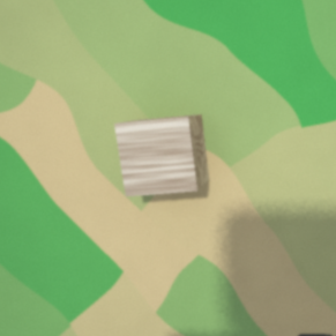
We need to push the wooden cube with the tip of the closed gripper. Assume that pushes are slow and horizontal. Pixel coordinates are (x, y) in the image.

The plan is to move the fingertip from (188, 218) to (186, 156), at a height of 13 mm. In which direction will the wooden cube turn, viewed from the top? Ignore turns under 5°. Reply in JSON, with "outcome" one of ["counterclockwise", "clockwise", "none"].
{"outcome": "counterclockwise"}
